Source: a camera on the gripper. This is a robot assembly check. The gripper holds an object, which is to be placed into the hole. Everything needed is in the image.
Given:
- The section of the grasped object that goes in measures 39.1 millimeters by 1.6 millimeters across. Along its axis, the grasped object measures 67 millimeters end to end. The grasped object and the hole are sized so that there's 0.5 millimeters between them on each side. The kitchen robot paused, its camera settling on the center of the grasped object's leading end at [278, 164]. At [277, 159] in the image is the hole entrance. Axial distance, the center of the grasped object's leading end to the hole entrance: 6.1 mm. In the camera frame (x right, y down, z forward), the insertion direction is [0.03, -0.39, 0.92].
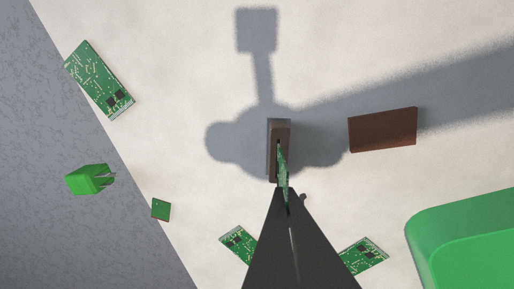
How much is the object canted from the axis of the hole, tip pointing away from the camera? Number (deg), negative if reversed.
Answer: +9
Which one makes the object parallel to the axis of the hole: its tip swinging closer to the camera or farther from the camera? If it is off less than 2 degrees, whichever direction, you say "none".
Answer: closer
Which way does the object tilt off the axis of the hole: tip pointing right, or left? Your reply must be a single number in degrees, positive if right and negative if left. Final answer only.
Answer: -2
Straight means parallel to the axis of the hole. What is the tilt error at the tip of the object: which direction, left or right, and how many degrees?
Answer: Left, 2°
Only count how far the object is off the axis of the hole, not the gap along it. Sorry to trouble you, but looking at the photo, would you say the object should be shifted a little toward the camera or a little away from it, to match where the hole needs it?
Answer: toward
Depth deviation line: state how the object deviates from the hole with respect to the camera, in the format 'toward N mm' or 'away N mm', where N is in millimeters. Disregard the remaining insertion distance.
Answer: away 1.7 mm
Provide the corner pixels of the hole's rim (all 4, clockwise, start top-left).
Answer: [277, 139], [280, 139], [278, 178], [275, 178]
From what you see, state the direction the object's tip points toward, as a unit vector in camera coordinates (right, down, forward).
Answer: [0.03, -0.23, 0.97]
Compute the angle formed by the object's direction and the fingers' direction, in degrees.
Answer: 10
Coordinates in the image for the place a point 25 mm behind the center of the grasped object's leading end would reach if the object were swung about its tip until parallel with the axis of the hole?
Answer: [280, 180]
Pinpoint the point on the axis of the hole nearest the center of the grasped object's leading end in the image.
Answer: [278, 163]
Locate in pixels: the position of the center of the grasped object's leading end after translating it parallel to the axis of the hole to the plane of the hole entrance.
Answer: [277, 161]
